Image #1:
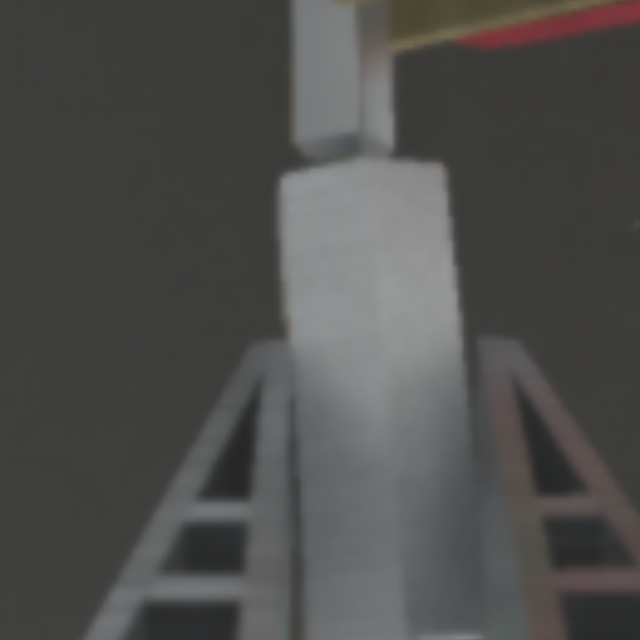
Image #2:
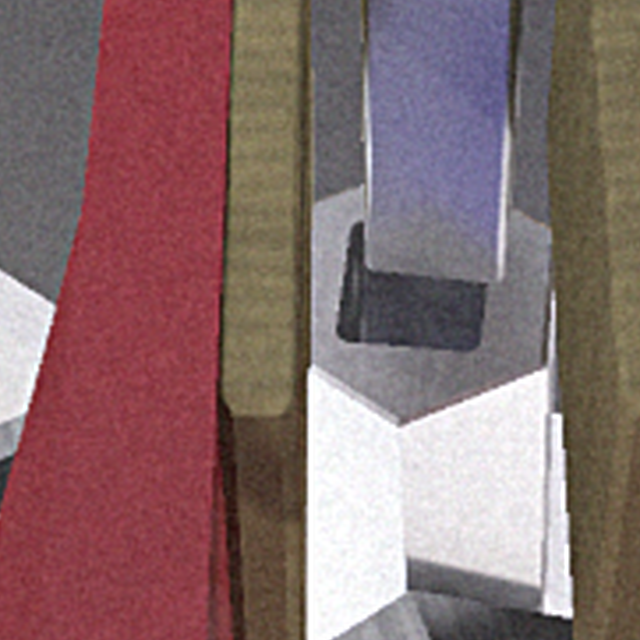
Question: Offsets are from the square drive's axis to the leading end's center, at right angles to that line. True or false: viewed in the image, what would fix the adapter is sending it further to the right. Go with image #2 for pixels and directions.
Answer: True
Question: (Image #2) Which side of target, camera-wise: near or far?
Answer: Near.
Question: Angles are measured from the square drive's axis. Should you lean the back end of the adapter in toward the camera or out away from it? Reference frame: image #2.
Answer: away
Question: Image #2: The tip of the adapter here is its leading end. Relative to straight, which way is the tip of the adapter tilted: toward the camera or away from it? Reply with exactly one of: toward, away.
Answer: away
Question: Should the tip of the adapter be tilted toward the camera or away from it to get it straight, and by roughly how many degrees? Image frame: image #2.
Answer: Toward the camera, 3°
